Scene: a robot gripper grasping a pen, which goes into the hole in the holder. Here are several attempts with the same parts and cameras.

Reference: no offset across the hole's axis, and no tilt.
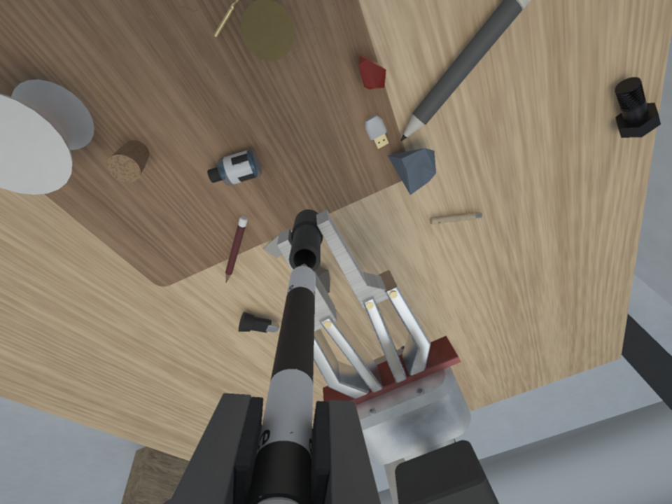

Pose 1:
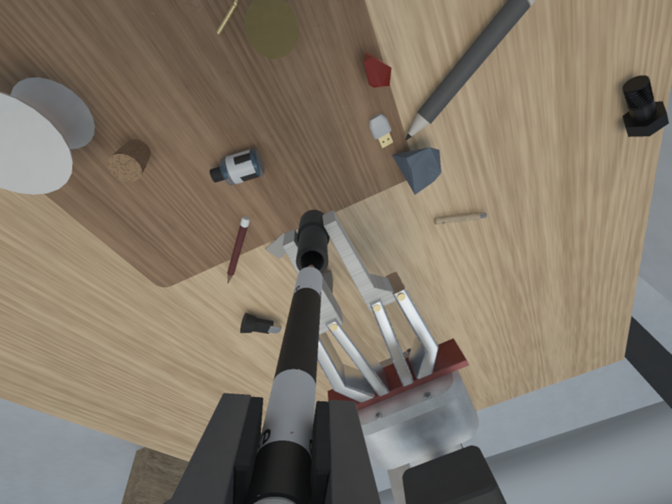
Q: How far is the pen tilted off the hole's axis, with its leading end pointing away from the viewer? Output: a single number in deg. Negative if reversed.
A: 0
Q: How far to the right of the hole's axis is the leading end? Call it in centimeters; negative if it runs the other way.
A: -0.01
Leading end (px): (311, 265)
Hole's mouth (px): (312, 261)
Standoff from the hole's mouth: 0.12 cm

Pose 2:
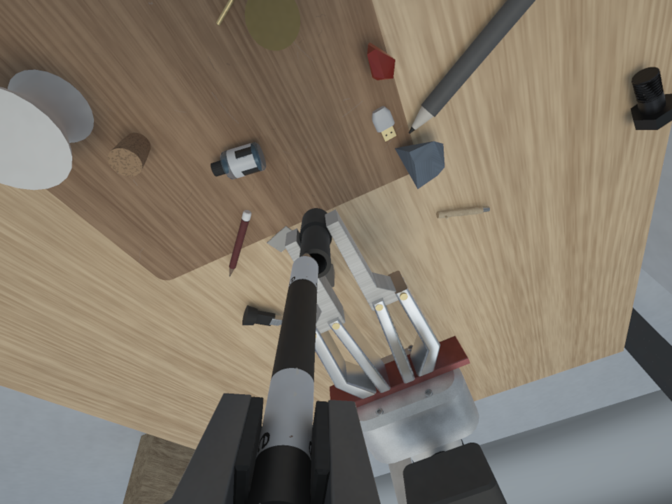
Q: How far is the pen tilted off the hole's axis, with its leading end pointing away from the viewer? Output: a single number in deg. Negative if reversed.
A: -2
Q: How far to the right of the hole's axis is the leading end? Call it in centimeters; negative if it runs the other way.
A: -0.37
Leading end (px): (306, 253)
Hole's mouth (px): (314, 264)
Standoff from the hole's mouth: 0.02 cm

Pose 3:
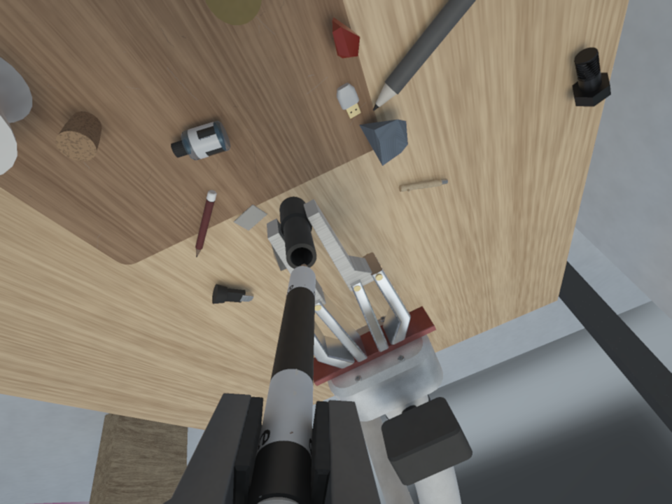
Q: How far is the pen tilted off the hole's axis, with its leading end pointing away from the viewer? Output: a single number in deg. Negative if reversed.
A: +9
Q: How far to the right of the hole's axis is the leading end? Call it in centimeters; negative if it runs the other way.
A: +0.06
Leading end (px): (304, 264)
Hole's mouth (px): (301, 257)
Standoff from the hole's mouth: 1.03 cm
